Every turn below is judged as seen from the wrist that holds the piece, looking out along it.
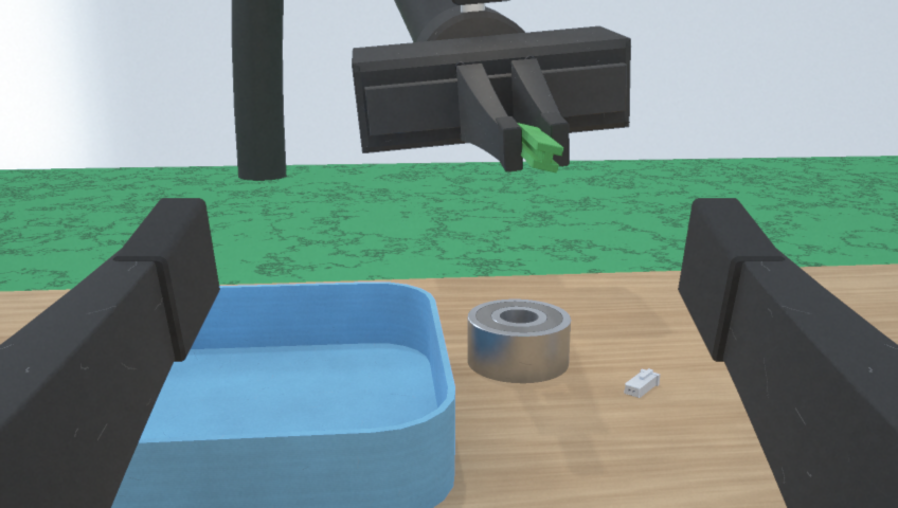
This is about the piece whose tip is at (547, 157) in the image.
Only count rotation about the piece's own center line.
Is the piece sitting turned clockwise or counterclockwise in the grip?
Counterclockwise

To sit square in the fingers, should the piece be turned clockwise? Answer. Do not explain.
Yes

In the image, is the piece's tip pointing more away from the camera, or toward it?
Toward
